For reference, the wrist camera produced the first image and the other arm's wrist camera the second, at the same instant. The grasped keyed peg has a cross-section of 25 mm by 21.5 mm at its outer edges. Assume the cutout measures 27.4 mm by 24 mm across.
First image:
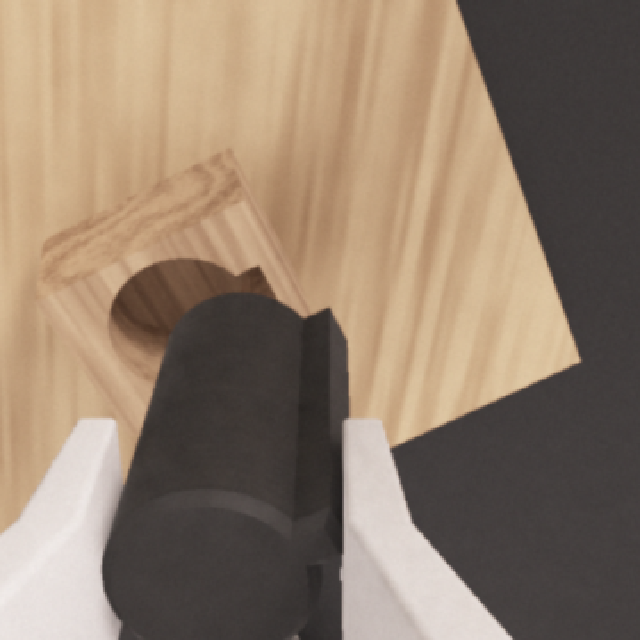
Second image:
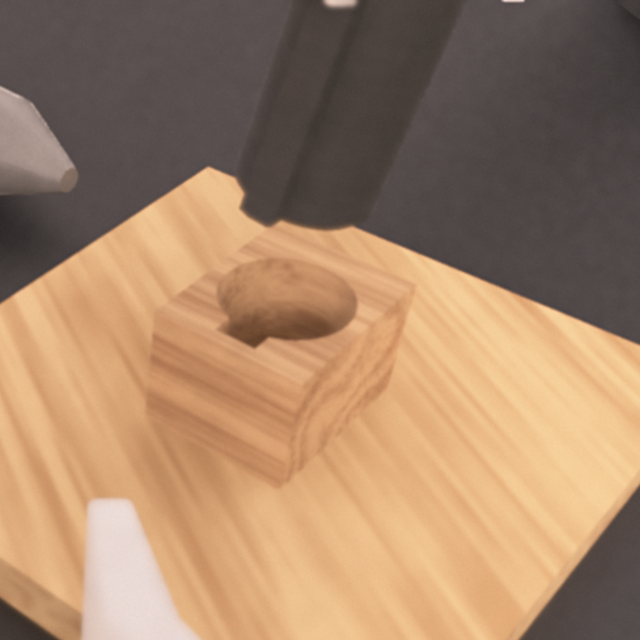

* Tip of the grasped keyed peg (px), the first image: (244, 361)
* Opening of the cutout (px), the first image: (183, 325)
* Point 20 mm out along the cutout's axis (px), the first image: (191, 391)
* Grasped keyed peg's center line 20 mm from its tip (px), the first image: (233, 436)
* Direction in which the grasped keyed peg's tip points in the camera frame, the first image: [0.00, -0.50, 0.87]
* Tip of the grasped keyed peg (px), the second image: (301, 194)
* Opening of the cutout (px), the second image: (286, 297)
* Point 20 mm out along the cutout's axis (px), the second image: (305, 195)
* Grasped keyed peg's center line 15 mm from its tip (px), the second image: (337, 101)
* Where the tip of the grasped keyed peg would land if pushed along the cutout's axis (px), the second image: (275, 335)
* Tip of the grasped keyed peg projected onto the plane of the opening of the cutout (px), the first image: (227, 276)

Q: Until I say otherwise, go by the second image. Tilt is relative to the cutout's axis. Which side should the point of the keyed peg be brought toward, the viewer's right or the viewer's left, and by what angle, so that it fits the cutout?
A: The viewer's right, 10°

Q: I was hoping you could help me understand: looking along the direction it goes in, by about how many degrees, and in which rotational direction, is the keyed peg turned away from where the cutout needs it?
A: 2° counterclockwise

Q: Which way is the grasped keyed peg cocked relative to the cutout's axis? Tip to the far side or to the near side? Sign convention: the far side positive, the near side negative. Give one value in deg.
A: -3

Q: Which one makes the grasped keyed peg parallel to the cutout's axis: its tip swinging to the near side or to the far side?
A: Far side

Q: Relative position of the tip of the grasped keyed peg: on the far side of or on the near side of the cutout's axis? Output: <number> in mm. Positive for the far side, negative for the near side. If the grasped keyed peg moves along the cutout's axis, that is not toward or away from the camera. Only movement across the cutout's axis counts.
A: -11.2

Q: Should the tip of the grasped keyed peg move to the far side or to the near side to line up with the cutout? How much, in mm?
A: 11.2 mm to the far side

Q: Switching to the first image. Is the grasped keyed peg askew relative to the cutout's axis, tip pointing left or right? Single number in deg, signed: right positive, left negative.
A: 9

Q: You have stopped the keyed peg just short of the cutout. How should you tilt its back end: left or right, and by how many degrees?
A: Right, 9°
